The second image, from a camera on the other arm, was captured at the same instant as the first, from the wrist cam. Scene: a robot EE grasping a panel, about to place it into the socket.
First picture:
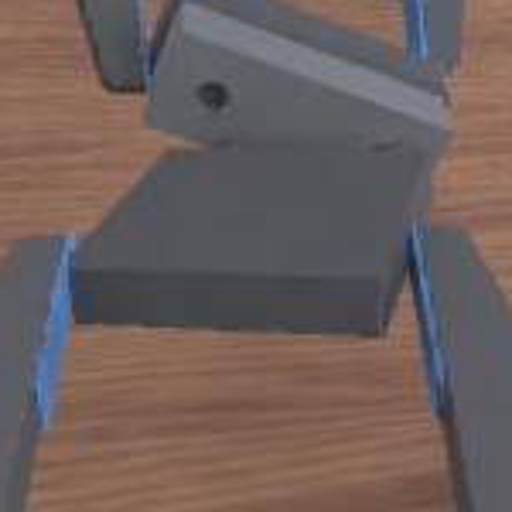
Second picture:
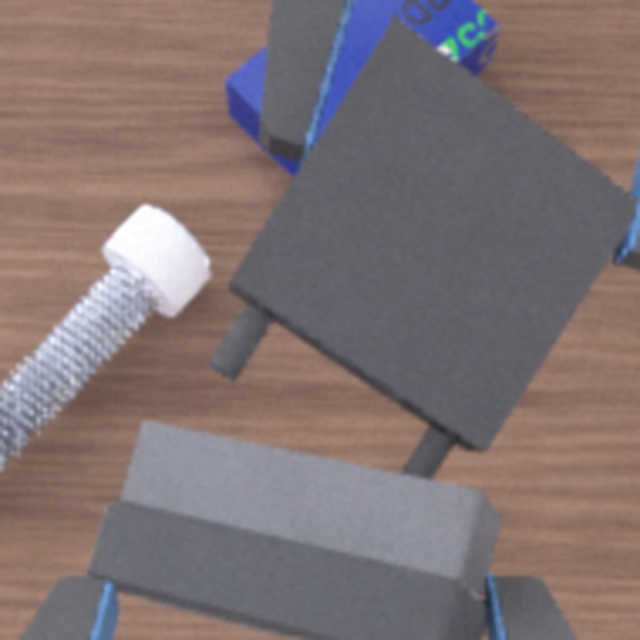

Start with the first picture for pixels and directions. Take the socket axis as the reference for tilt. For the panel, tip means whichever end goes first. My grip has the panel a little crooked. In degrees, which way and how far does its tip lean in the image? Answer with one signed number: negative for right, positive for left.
-15.7°
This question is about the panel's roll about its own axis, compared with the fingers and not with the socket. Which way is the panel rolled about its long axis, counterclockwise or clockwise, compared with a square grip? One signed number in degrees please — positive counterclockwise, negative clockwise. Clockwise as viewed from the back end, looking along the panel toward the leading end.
5.6
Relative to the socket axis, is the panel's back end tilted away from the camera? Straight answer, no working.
No
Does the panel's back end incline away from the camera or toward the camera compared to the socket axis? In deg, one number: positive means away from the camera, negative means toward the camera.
-9.9
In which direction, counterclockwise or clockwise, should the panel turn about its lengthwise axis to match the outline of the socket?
Clockwise
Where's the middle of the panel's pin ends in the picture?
(314, 148)
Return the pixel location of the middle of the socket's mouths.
(298, 128)
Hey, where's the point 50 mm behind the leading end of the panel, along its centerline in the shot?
(222, 293)
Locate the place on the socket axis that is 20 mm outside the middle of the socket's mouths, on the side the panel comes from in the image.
(302, 194)
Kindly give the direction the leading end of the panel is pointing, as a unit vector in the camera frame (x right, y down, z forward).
[0.27, -0.47, 0.84]
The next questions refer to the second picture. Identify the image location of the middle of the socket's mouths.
(323, 471)
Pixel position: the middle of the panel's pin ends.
(314, 435)
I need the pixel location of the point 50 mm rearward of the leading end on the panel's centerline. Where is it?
(504, 133)
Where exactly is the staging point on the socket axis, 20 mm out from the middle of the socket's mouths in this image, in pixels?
(360, 337)
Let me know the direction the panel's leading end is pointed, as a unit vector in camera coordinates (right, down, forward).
[-0.54, 0.84, 0.04]
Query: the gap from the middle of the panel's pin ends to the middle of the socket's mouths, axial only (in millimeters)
5 mm
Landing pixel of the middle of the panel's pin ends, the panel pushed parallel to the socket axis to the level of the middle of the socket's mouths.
(305, 467)
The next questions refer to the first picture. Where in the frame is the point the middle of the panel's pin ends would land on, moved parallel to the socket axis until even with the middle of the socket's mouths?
(313, 133)
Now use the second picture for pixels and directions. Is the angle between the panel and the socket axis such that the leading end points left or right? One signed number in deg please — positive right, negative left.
-16.7
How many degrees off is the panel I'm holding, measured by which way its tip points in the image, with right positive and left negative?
-16.7°
